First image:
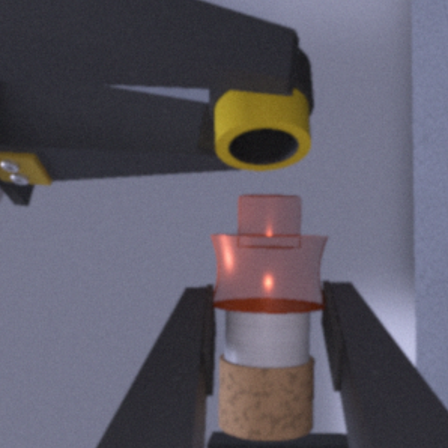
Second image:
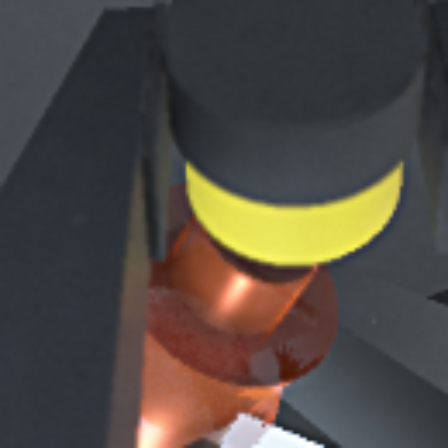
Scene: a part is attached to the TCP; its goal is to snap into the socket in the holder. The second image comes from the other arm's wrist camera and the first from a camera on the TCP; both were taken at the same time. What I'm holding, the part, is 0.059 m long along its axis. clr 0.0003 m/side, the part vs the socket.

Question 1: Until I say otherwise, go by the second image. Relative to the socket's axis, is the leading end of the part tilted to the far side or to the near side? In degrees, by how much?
4° to the far side
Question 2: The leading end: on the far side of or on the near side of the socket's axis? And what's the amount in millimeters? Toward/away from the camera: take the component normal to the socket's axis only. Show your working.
The second image: leading end at [261, 230], socket at [293, 174]
The first image: leading end at [269, 196], socket at [263, 147]
Let g be the gap along the axis, d the offset away from the second image's camera, and s the offset to the right in the second image
s ≈ -3.8 mm
In the second image it looks 6.7 mm out along the axis: 0.63 g - 0.78 d - 0.01 s = 6.7
In the first image it looks 12.2 mm out along the axis: 0.86 g - 0.52 s = 12.2
Solving: g = 11.9 mm, d = 1.1 mm
So: 1.1 mm to the far side
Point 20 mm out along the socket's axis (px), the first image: [266, 218]
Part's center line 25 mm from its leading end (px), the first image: [268, 293]
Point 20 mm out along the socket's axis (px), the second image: [293, 277]
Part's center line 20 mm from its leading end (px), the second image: [199, 324]
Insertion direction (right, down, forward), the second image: [-0.01, -0.75, -0.66]
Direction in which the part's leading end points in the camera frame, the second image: [0.40, -0.73, -0.56]
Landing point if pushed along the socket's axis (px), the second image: [260, 167]
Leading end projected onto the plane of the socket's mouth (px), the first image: [267, 155]
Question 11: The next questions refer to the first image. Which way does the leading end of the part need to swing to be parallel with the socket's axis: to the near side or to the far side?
Far side
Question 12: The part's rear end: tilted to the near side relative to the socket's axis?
No
